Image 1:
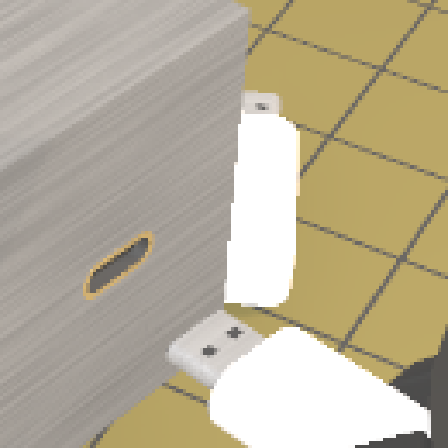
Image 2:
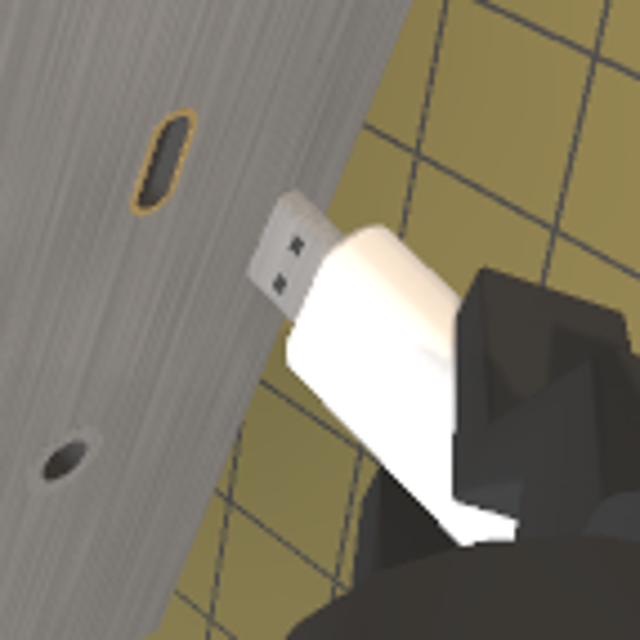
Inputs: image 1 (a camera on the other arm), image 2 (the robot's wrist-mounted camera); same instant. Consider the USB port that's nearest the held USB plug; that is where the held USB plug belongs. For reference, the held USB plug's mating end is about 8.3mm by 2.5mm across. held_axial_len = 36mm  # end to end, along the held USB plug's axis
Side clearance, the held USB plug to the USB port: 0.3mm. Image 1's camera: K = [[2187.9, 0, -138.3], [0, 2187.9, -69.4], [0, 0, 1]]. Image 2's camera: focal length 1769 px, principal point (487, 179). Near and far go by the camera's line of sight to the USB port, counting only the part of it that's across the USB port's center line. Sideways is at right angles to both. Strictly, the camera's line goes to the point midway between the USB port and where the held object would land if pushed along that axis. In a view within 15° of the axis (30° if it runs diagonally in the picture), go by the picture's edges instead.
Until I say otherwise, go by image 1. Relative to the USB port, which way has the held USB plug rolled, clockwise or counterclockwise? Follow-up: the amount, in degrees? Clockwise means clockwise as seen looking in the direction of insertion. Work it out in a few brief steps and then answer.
Across its tip, its midline runs from (164, 354) to (221, 314)
Matched to the USB port, that would run from (164, 355) to (221, 312)
So it's rolled about 2° clockwise
Answer: 2 deg clockwise
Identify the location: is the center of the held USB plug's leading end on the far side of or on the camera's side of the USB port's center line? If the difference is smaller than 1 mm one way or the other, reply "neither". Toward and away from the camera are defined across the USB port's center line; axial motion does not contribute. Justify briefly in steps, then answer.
Image 1: tip at (193, 334), USB port at (118, 265)
Image 2: tip at (271, 232), USB port at (163, 162)
Let g be the gap along the axis, d the offset away from image 1's camera, and s the offset downward in image 1
s ≈ 1.5 mm
In image 1 it looks 9.3 mm out along the axis: 0.88 g + 0.47 d = 9.3
In image 2 it looks -1.9 mm across the axis (down is positive): -0.99 d + 0.12 s = -1.9
Solving: g = 9.4 mm, d = 2.1 mm
Answer: Far side
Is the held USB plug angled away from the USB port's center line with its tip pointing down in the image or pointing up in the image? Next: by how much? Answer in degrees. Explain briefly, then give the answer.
Tip at (193, 334)
10 mm back along its center line: (277, 389)
If it were straight, that would be at (277, 390)
The difference has a component of 0.8 px up in the image
At about 10.96 px/mm, that's 0.8 / 10.96 = 0.1 mm
Its rear end leans asin(0.1 / 10) = 1° that way, so its tip points down in the image
Answer: 1 deg down
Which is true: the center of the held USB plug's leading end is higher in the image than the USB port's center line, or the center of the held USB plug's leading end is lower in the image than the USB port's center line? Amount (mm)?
1.5 mm lower
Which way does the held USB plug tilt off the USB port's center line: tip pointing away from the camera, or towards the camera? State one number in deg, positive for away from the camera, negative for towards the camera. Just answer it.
1
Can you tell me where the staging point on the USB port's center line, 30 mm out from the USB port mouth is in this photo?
(373, 433)
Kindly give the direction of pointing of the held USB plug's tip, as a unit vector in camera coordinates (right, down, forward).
[-0.67, -0.39, 0.63]
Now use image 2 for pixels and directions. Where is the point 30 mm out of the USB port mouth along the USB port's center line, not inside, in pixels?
(438, 434)
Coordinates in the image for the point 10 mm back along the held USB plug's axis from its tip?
(361, 321)
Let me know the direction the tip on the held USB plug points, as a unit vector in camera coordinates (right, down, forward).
[-0.67, -0.61, 0.42]
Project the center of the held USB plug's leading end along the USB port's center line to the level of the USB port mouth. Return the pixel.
(191, 153)
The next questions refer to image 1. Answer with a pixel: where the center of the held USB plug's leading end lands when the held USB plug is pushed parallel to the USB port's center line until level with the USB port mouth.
(118, 284)
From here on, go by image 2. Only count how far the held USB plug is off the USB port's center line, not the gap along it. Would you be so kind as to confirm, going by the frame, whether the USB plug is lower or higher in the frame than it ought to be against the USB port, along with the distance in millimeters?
Higher, 1.9 mm
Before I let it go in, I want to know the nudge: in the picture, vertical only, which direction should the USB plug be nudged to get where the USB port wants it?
Down
